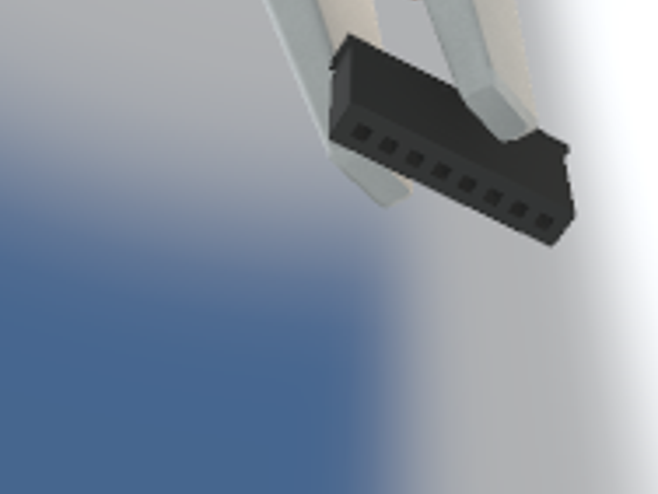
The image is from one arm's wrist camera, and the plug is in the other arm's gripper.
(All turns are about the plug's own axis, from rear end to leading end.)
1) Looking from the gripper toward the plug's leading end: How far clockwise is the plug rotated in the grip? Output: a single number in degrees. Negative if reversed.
28

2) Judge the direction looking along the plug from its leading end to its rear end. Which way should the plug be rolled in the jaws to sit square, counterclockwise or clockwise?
Clockwise

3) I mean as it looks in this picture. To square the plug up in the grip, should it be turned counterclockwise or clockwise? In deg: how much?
Clockwise, 28°

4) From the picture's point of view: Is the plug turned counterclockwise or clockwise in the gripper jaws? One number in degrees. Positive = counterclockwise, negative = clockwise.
28
